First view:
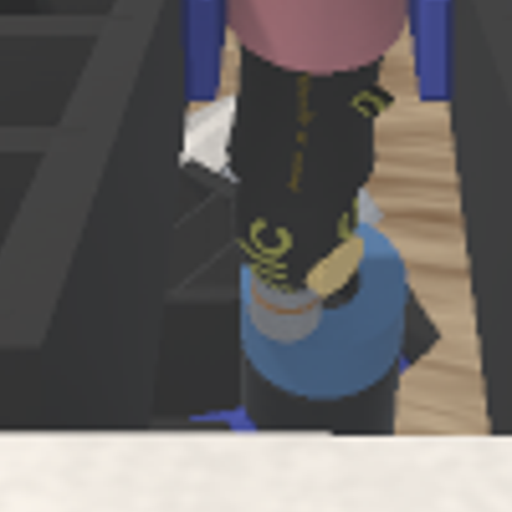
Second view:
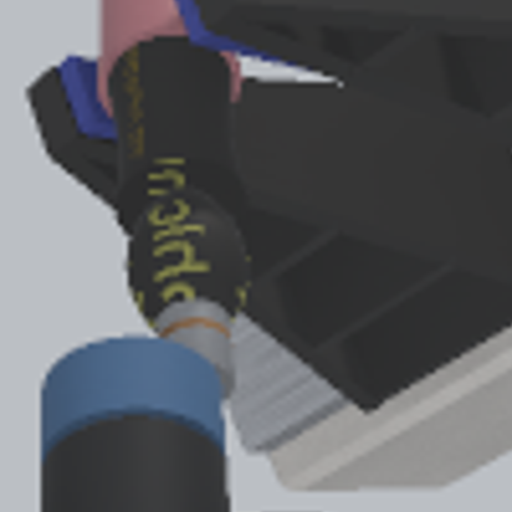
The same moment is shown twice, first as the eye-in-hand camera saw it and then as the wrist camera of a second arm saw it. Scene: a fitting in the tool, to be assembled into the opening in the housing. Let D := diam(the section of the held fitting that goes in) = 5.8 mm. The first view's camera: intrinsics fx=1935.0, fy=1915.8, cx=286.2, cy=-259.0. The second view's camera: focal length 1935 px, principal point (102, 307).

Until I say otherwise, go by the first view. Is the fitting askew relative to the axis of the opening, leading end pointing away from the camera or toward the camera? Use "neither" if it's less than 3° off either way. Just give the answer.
neither

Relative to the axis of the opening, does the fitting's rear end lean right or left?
right

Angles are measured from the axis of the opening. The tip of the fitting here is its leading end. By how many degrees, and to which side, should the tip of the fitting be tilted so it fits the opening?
2° to the right

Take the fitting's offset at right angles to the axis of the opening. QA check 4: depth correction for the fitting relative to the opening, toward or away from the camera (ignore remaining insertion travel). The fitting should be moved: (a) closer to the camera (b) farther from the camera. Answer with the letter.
b

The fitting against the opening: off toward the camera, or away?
toward the camera
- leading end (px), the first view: (284, 312)
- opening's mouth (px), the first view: (324, 279)
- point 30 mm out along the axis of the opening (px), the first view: (336, 23)
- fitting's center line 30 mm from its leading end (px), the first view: (310, 56)
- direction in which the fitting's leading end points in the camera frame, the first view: [-0.06, 0.80, 0.60]
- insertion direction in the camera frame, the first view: [-0.02, 0.80, 0.60]
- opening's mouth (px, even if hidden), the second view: (131, 393)
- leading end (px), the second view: (198, 386)
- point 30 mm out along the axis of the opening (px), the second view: (124, 118)
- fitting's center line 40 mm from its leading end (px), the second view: (166, 47)
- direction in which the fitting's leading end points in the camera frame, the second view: [0.04, 0.74, -0.67]
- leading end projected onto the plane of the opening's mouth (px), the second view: (198, 394)
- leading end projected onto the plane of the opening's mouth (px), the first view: (284, 318)
